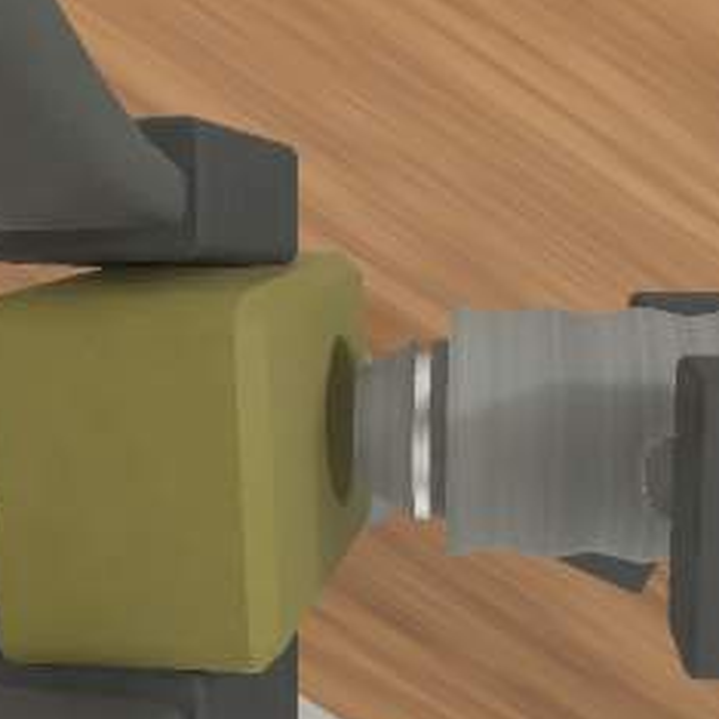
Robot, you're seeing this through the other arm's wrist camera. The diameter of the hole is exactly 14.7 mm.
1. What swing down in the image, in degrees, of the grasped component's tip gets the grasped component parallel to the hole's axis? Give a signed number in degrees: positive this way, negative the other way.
1

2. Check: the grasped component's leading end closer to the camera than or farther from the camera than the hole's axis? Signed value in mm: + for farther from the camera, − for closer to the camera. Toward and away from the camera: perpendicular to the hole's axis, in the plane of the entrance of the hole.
-8.6

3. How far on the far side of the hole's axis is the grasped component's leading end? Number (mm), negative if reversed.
-8.6

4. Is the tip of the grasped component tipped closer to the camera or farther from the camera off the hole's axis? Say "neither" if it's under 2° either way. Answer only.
closer

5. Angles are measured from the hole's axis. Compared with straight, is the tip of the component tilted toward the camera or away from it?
The tip is tilted 5° toward the camera.

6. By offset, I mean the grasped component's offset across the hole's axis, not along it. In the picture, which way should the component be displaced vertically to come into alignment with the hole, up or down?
Up

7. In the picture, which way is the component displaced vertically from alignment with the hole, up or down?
Down

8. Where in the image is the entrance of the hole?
[343, 417]

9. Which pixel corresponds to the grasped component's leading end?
[359, 426]

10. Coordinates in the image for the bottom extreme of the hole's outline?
[343, 501]

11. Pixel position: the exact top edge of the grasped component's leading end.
[360, 367]

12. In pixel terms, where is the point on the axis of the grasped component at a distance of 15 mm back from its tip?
[544, 431]

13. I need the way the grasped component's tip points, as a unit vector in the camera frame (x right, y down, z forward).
[-0.99, -0.01, 0.12]

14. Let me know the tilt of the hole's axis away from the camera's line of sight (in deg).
79

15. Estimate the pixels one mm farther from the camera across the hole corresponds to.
2.2

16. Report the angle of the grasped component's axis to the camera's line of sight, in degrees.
85

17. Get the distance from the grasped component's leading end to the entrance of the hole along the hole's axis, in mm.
3.0

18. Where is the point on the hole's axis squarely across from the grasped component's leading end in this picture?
[377, 417]

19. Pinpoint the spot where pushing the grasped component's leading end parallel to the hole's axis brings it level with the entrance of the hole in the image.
[323, 426]
